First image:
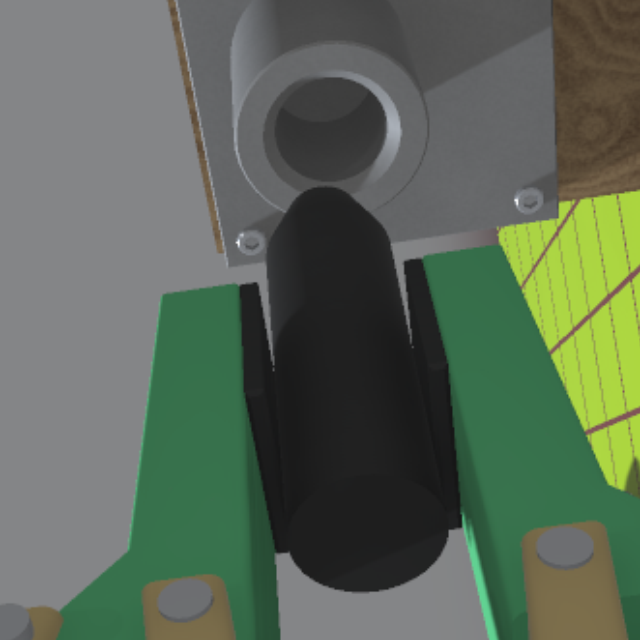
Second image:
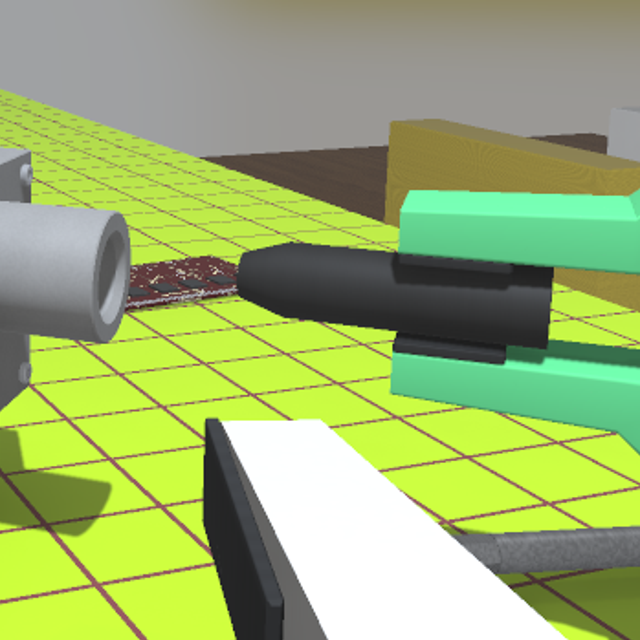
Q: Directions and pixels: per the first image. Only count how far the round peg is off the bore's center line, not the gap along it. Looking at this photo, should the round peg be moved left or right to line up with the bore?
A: It should be moved right.

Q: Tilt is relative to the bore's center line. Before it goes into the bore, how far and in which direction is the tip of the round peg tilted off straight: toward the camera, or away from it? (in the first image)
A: 2.3° toward the camera

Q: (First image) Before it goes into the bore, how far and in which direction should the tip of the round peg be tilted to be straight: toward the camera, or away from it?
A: 2.3° away from the camera

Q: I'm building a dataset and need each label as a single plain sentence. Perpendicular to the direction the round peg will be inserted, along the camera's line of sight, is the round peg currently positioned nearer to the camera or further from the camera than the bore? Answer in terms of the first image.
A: It is positioned nearer to the camera.

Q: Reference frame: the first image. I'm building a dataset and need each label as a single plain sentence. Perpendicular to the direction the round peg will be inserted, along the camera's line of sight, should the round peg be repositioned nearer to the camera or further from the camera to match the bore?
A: It should be repositioned further from the camera.

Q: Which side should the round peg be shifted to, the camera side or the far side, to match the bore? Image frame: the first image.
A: The far side, 2.0 mm.
